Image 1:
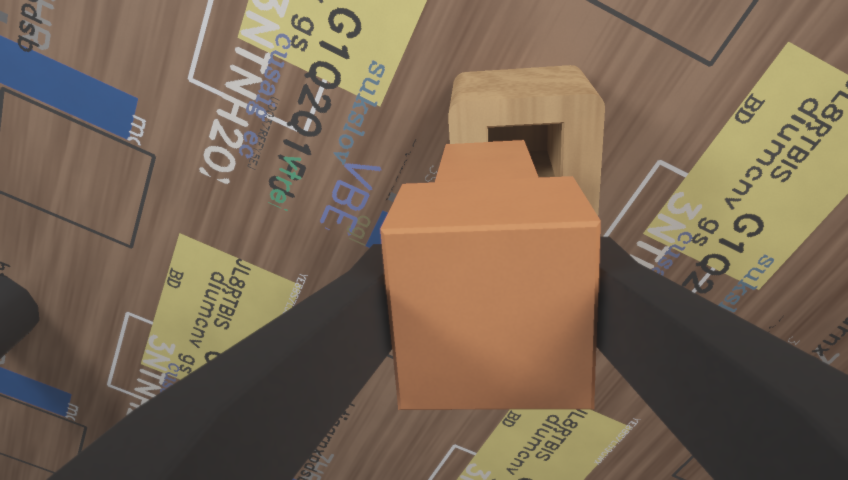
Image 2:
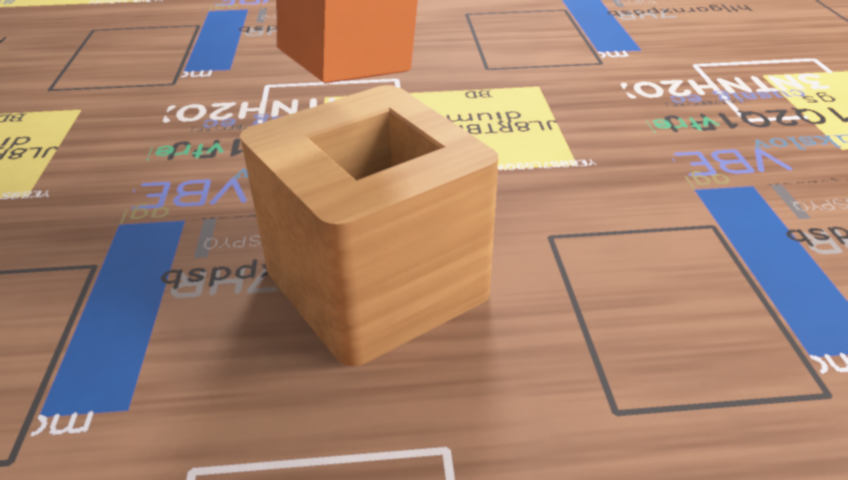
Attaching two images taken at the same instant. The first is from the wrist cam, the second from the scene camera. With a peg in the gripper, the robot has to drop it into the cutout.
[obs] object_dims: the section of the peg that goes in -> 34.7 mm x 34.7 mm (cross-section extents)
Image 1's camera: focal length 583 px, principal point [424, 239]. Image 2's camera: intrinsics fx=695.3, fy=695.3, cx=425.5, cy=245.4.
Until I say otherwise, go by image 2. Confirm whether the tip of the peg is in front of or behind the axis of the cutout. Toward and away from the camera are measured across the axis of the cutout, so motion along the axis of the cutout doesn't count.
behind
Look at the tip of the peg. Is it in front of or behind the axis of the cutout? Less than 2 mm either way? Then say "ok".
behind
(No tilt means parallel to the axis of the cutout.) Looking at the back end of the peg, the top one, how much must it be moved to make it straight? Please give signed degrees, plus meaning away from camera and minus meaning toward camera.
-4°
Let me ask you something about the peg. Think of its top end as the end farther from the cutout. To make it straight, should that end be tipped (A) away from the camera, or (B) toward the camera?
B
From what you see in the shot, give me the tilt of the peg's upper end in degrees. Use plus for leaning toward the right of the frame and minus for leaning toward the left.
7°
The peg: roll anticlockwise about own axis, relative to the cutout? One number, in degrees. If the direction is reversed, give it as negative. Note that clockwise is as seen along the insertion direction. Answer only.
0
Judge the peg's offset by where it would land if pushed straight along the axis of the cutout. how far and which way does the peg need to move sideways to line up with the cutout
8.7 mm right
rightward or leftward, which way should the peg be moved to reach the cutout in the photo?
rightward
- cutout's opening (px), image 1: [524, 161]
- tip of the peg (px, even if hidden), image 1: [485, 179]
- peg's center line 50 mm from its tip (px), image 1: [487, 211]
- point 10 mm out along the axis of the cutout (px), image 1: [526, 168]
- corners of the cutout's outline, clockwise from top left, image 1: [487, 128], [562, 124], [560, 192], [489, 195]
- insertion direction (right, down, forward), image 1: [0.08, -0.47, 0.88]
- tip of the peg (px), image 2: [343, 61]
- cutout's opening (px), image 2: [373, 141]
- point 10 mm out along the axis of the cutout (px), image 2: [372, 116]
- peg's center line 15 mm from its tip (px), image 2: [345, 19]
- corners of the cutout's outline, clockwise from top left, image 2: [307, 135], [388, 108], [442, 146], [356, 178]
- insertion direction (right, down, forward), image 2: [0.01, 0.78, 0.63]
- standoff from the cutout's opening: 23.1 mm
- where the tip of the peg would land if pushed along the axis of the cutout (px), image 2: [348, 119]
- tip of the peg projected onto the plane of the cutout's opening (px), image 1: [485, 161]
